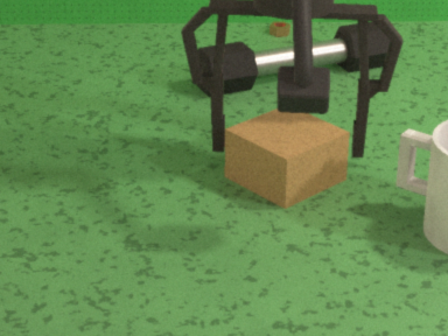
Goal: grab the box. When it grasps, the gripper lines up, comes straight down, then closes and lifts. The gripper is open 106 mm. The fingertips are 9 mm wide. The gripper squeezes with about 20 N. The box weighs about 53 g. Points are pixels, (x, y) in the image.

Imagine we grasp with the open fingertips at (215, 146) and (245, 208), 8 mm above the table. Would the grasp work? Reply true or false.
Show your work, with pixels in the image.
Way in: clear.
The fingers overlap it by 35 mm from their tips.
They meet a corner or a slope.
That's too steep for friction to hold.
Answer: false
